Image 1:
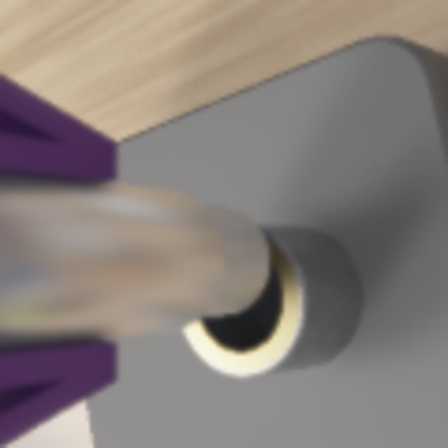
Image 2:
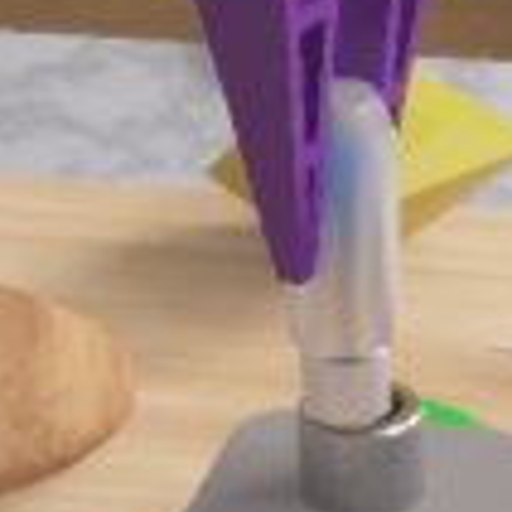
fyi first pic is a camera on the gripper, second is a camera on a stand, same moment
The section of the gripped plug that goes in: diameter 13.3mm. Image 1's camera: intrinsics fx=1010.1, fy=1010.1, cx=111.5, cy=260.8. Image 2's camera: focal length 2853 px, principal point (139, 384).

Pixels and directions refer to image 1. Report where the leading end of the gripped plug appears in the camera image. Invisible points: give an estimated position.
(233, 261)
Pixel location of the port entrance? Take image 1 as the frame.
(237, 300)
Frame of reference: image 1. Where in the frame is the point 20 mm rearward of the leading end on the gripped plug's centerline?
(132, 261)
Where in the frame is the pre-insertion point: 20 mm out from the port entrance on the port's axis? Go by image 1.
(138, 306)
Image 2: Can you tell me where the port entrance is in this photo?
(359, 404)
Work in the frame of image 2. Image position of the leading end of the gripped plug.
(345, 415)
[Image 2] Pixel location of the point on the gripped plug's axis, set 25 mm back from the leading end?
(342, 265)
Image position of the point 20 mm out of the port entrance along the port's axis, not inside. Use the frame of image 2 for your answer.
(357, 286)
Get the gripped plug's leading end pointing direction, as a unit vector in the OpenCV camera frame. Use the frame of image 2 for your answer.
[0.05, 0.89, 0.46]
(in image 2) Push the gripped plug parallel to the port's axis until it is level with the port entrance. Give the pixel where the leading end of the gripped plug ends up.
(346, 418)
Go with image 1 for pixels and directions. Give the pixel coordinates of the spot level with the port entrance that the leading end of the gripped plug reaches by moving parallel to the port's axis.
(235, 261)
